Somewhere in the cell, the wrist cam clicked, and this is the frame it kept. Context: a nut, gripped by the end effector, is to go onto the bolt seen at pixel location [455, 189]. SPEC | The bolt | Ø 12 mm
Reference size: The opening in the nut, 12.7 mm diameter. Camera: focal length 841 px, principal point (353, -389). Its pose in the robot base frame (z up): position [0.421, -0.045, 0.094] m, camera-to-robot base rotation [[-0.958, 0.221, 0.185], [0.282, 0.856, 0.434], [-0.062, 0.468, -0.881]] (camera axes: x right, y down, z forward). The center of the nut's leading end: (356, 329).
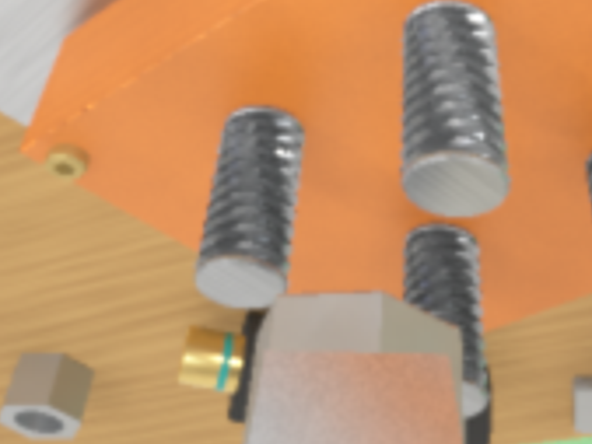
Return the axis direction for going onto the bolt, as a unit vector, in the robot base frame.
[0.00, 0.00, -1.00]
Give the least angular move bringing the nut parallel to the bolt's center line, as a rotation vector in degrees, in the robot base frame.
[4, -2, 0]
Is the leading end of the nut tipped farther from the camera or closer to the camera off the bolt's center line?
closer
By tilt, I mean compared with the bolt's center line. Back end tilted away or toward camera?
away
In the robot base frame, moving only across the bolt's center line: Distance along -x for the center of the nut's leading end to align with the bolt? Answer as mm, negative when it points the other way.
+12.6
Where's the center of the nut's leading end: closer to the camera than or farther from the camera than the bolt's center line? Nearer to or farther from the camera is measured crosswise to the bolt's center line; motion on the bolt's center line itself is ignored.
farther
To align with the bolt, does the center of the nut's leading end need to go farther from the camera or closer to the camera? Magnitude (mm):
closer, 10.4 mm
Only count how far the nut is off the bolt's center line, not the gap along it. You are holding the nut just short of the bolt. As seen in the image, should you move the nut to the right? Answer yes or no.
Yes
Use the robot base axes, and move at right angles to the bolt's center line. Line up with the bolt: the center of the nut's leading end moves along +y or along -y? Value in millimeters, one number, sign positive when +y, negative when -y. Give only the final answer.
-7.4
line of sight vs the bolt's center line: 62.3°
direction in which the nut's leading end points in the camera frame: [0.08, -0.53, 0.85]
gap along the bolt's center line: 8.8 mm
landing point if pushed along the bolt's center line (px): (361, 235)
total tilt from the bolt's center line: 4.1°
